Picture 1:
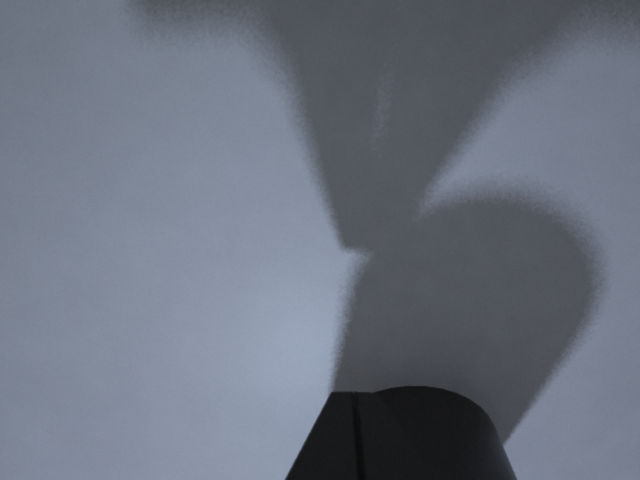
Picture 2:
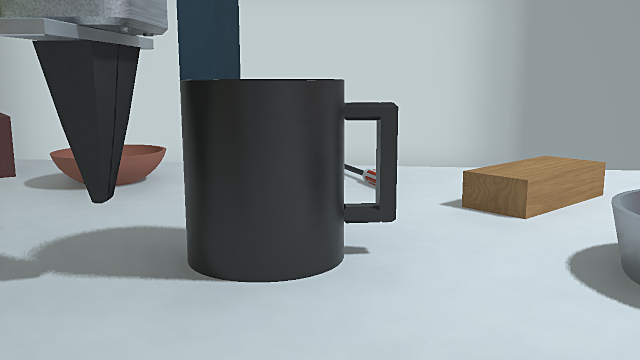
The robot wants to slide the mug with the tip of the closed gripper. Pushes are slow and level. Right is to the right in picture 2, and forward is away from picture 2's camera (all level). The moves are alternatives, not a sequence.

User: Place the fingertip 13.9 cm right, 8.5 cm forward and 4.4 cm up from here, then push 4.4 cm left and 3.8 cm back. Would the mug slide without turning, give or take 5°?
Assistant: Yes

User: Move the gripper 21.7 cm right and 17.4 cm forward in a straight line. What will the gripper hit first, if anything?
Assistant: The mug
